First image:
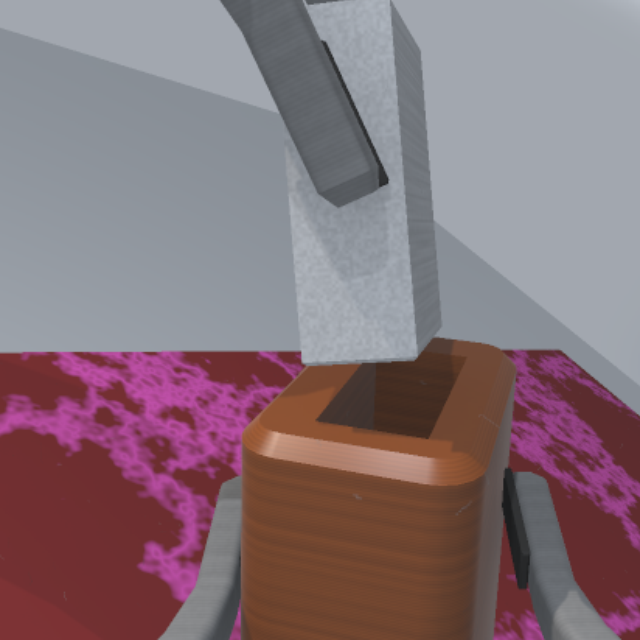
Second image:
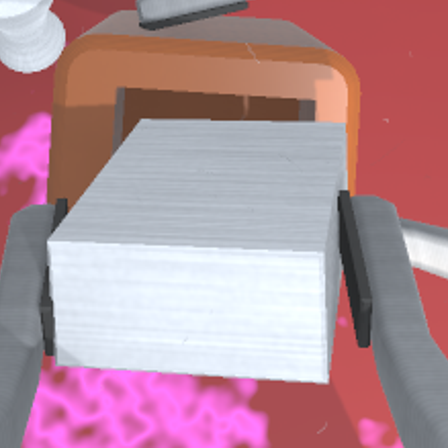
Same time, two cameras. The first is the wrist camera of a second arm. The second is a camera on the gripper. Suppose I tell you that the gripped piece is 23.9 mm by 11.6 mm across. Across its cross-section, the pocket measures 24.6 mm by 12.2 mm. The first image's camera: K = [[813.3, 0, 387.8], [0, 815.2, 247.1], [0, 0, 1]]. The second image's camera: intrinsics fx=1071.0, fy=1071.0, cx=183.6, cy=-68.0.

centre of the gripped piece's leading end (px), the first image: (380, 346)
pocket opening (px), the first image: (399, 385)
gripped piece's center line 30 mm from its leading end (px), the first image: (359, 78)
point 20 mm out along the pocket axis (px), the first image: (407, 218)
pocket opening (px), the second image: (212, 143)
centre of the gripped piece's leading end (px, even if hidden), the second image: (244, 167)
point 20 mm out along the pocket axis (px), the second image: (216, 176)
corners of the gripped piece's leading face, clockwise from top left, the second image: (145, 121), (342, 124), (345, 214), (150, 208)
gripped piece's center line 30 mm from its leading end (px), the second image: (195, 284)
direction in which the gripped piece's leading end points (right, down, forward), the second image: [0.20, -0.14, 0.97]
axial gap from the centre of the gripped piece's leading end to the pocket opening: 6 mm
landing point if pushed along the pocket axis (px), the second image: (241, 157)
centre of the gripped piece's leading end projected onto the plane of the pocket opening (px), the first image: (378, 395)

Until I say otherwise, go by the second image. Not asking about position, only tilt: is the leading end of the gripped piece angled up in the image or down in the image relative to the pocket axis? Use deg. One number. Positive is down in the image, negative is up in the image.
-9

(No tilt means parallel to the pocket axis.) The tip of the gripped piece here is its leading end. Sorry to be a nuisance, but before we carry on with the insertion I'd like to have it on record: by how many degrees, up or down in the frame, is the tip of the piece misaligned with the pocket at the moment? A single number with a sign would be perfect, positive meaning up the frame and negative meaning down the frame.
+9°

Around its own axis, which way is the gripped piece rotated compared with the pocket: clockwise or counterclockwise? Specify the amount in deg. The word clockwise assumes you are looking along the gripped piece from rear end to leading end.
counterclockwise, 5°

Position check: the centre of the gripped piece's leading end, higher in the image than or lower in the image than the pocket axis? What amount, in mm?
lower, 2 mm

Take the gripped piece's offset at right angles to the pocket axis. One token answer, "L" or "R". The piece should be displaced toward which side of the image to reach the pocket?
L

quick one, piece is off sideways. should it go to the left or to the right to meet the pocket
to the left

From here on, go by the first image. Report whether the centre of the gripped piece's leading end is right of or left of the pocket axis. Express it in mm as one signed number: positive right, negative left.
-2

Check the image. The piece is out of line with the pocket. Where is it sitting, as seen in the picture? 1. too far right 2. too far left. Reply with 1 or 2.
2
